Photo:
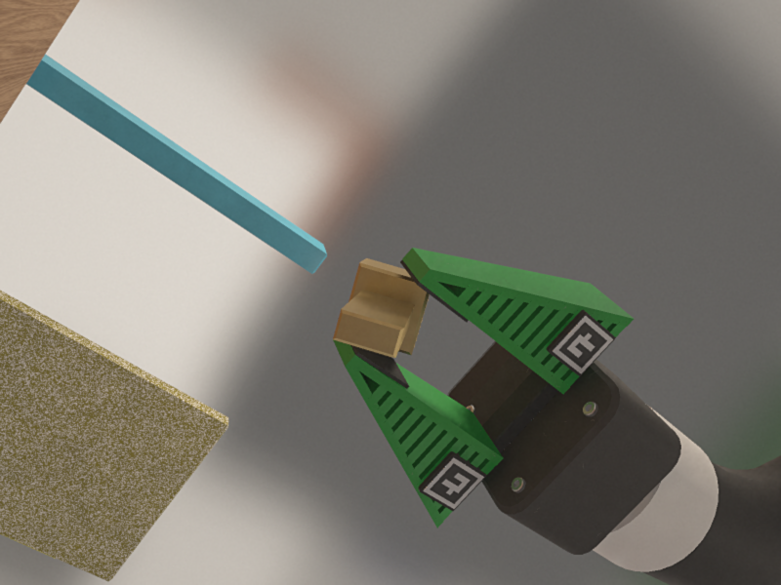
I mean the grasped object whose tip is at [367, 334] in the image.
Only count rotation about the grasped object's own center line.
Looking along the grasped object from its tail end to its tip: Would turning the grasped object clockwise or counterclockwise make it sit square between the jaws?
Counterclockwise
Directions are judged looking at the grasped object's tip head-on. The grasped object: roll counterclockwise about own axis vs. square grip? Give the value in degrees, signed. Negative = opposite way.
25
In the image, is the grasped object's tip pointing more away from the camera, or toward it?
Toward
